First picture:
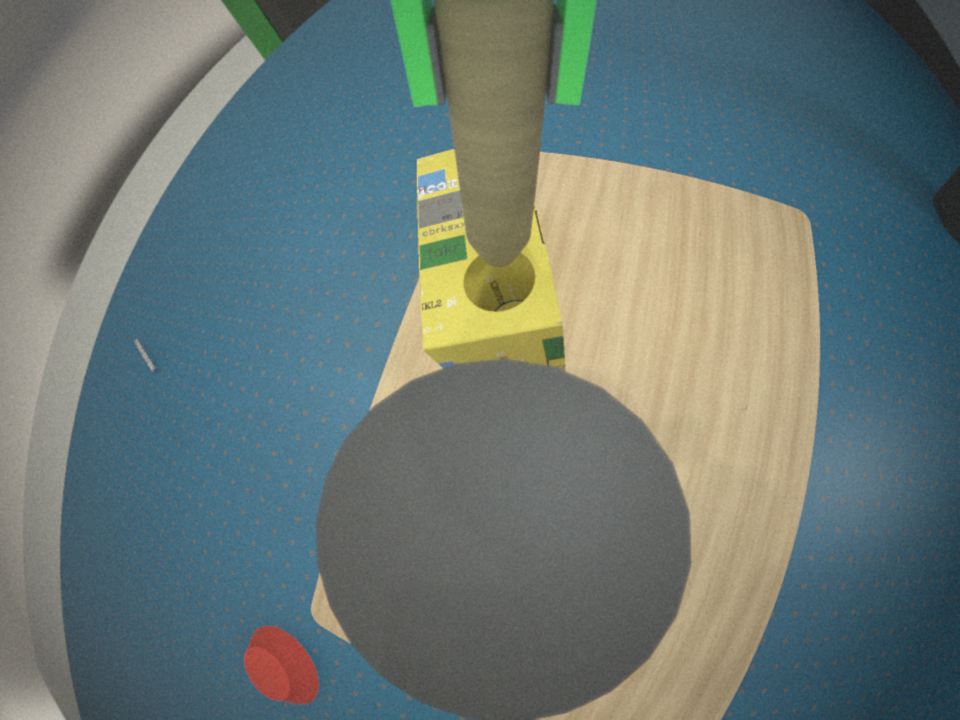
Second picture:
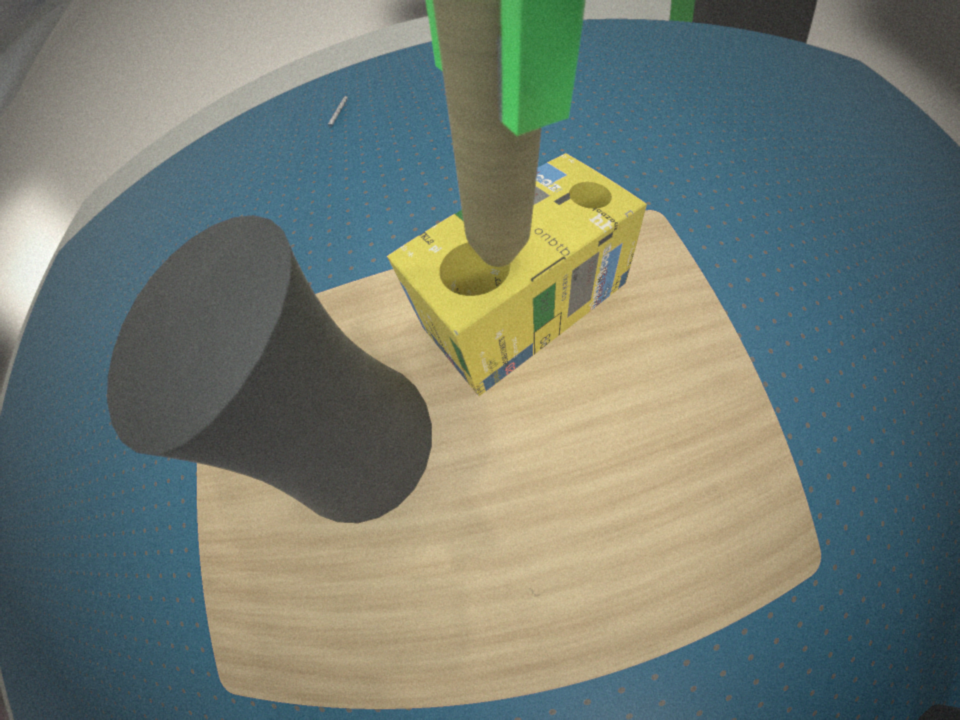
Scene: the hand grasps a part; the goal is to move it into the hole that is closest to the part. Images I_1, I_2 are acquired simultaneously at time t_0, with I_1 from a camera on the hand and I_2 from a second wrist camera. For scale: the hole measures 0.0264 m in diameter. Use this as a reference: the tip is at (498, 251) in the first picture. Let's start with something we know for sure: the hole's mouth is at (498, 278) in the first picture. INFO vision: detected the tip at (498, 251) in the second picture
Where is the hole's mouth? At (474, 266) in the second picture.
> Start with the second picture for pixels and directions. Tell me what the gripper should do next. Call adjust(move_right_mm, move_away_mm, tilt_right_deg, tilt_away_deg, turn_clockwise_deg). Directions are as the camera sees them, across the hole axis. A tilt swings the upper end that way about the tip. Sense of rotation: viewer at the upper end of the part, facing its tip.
adjust(-9.5, -3.5, -4, 10, 0)
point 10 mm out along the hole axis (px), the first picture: (493, 264)
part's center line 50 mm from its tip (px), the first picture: (497, 149)
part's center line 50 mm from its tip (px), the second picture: (496, 149)
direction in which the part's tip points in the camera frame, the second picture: [0.04, 0.30, 0.95]
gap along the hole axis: 2 mm
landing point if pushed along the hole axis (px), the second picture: (498, 255)
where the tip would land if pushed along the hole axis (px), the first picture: (499, 254)
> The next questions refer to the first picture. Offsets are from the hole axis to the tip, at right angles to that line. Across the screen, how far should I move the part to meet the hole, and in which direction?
3 mm to the left
